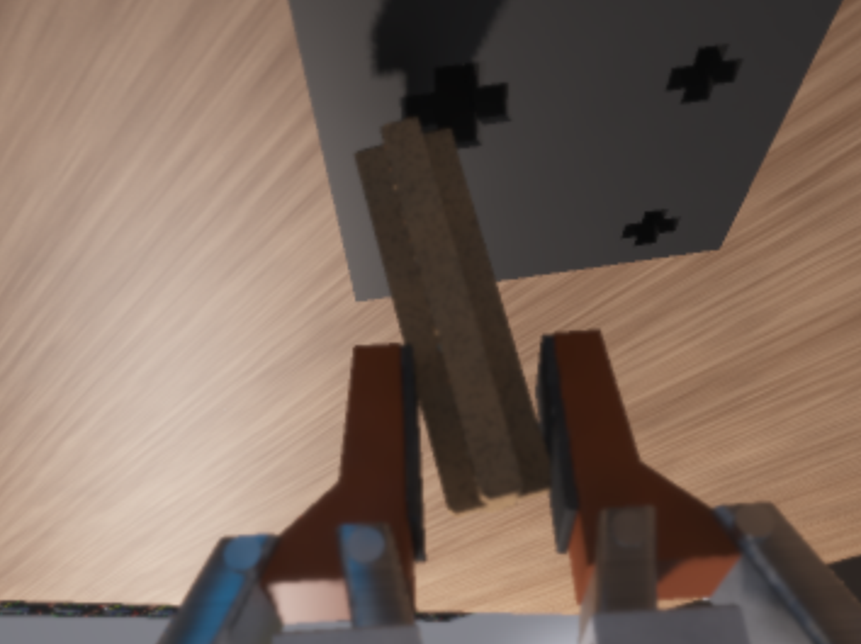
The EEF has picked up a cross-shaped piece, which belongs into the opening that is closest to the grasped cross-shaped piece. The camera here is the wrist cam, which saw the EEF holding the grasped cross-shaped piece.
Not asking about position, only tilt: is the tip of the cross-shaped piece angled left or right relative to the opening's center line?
left
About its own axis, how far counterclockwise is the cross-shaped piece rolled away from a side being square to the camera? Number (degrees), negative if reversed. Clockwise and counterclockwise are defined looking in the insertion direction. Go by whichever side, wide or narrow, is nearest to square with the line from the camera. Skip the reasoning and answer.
-3.2
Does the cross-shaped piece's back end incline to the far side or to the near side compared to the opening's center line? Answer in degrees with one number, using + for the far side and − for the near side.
9.4
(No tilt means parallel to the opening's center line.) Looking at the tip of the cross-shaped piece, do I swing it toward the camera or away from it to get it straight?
Away
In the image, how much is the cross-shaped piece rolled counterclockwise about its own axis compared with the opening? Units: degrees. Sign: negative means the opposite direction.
3.7
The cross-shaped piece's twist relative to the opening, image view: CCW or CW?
CCW
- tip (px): [402, 146]
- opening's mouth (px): [457, 109]
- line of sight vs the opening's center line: 46.6°
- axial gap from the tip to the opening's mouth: 6 mm
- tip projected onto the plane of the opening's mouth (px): [397, 116]
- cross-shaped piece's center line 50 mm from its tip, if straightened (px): [449, 421]
